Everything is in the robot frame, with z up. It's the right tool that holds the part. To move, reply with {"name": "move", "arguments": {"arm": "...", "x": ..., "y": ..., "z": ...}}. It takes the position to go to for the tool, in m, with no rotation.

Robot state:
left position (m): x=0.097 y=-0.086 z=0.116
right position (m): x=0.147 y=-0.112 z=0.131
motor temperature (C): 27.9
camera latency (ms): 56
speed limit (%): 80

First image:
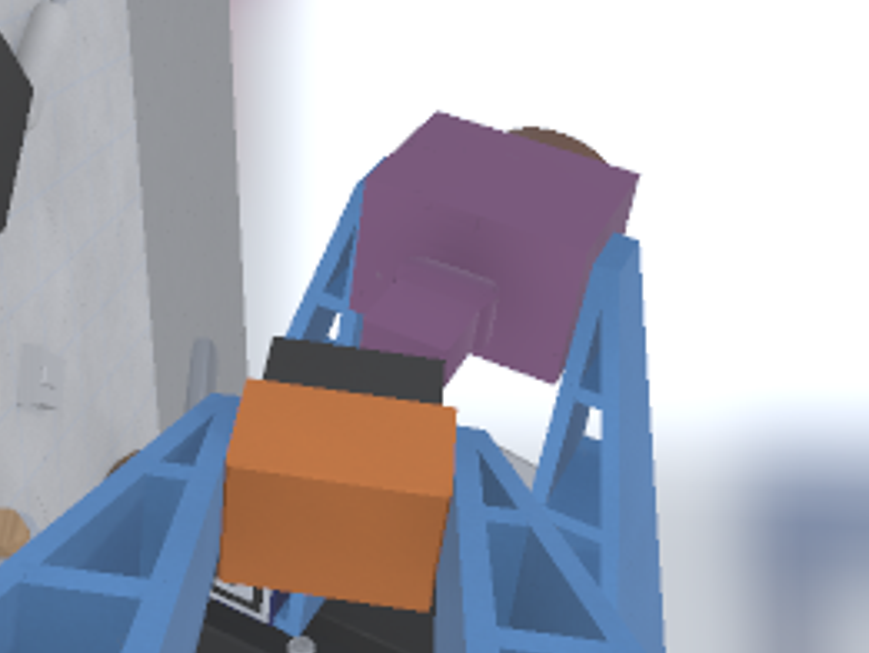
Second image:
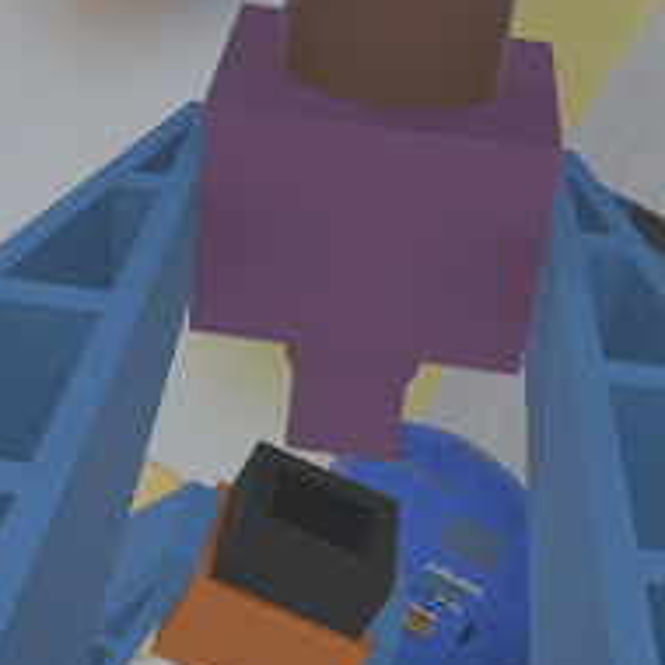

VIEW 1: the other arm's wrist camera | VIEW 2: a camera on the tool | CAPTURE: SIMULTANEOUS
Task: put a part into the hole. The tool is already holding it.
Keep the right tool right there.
{"name": "move", "arguments": {"arm": "right", "x": 0.147, "y": -0.112, "z": 0.131}}
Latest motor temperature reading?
27.9 C
